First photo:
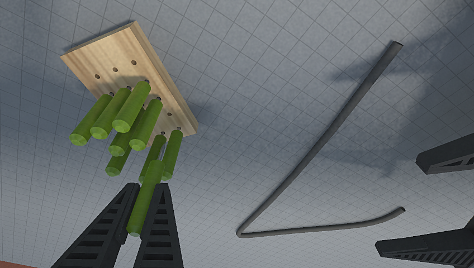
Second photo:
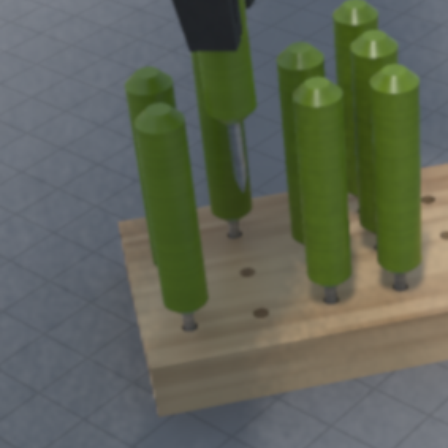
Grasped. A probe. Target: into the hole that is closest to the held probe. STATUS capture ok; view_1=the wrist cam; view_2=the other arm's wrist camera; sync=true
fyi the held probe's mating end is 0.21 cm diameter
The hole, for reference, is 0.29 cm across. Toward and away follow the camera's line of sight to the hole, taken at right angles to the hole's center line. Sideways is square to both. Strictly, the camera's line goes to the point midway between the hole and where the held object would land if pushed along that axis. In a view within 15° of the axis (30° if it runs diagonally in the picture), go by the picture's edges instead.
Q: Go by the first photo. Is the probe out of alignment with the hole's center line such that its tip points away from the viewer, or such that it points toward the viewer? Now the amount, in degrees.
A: toward, 1°
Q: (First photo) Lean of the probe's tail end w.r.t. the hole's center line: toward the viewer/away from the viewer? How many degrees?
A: away, 1°
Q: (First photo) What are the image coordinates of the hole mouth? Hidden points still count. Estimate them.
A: (169, 114)
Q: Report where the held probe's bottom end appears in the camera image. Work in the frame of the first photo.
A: (164, 143)
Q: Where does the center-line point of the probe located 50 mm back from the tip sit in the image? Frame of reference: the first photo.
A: (135, 230)
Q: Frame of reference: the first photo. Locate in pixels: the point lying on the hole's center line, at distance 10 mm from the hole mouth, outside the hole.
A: (165, 124)
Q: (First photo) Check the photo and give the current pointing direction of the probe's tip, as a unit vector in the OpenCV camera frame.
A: [0.01, -0.68, 0.73]
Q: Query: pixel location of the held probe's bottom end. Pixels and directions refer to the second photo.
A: (243, 191)
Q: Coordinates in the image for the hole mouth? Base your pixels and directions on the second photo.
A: (261, 313)
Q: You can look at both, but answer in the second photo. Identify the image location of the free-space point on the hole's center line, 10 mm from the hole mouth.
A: (256, 266)
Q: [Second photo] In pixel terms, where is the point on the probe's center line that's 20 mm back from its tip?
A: (228, 79)
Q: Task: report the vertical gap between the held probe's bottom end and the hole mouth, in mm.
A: 27.1 mm
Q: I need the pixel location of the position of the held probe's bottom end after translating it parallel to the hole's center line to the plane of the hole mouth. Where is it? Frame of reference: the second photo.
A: (257, 325)
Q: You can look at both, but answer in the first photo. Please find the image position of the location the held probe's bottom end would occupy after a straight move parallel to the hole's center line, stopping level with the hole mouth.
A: (174, 114)
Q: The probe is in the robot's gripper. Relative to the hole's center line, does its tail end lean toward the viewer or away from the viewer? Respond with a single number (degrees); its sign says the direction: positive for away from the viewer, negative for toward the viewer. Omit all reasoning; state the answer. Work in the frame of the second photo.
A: 0
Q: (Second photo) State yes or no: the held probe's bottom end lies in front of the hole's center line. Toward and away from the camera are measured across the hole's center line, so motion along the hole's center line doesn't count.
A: yes
